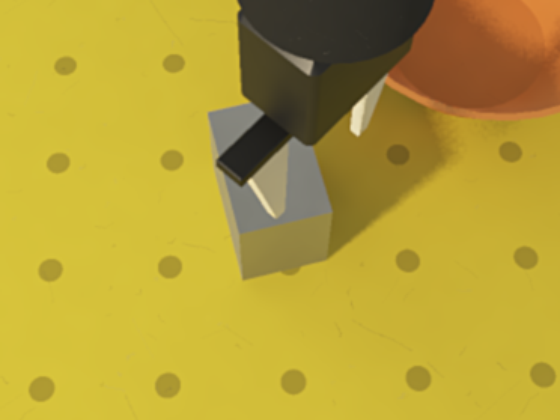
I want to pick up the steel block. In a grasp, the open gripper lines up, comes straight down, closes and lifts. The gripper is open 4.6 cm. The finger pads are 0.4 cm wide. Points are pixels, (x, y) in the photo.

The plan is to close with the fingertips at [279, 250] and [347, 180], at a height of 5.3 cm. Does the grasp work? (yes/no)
no
